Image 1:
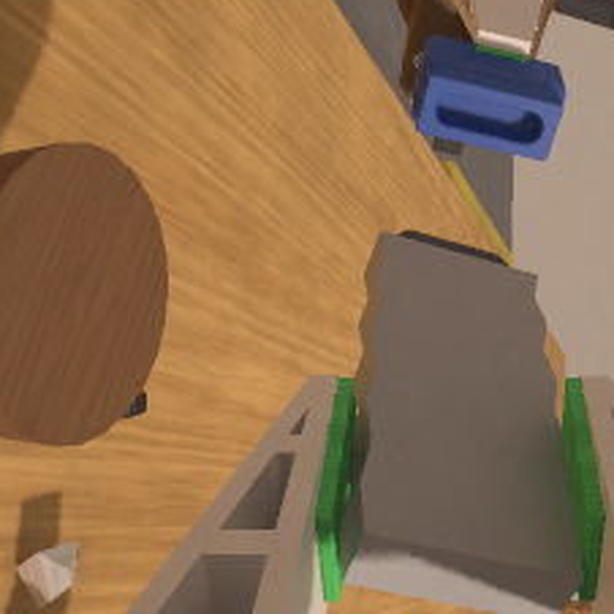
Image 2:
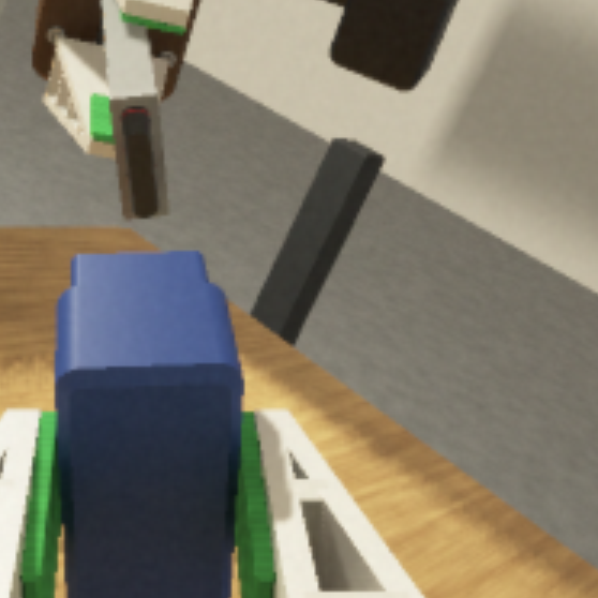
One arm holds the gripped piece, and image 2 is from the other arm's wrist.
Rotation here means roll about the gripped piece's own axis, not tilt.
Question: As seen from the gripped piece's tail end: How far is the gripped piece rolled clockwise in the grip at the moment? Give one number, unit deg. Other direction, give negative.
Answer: 20

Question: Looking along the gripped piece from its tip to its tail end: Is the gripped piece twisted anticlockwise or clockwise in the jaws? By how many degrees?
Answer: 20° anticlockwise

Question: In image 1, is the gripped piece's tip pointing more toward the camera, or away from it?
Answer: away

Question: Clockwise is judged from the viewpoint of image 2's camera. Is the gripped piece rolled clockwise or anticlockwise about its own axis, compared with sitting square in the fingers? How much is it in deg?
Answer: 20° anticlockwise
